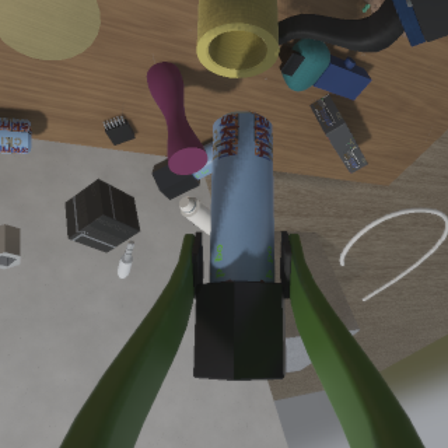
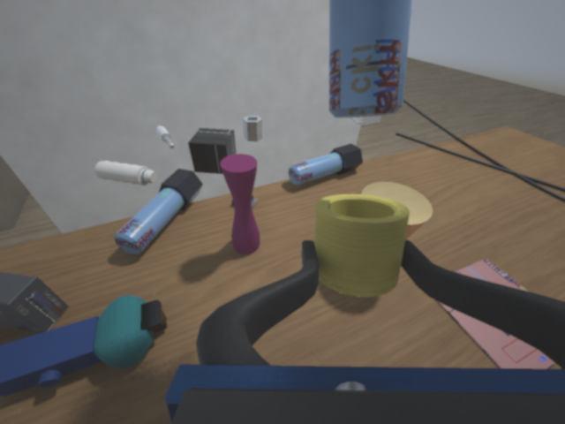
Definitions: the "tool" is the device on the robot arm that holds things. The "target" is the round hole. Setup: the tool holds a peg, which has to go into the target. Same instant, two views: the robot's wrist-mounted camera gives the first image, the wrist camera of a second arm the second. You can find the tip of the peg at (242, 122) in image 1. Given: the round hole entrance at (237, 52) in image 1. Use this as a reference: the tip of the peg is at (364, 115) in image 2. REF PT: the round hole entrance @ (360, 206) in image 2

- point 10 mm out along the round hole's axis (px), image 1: (237, 74)
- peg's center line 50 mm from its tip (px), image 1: (242, 258)
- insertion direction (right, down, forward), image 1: [0.00, -0.94, 0.33]
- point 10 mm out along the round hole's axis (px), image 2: (363, 178)
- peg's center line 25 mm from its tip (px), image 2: (368, 21)
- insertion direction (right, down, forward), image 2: [0.01, 0.94, 0.34]
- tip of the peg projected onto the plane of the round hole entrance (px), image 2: (355, 206)
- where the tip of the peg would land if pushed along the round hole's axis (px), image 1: (242, 54)

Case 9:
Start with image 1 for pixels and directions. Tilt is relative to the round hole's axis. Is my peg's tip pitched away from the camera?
No.

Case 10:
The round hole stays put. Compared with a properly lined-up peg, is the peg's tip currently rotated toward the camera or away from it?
The tip is rotated 3° toward the camera.

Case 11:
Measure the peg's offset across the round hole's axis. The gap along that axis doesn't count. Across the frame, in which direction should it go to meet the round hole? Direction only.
left

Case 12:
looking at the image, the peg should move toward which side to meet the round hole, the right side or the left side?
the left side

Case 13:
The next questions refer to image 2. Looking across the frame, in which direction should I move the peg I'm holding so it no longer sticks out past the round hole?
To the right.

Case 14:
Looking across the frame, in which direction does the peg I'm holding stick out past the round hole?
To the left.
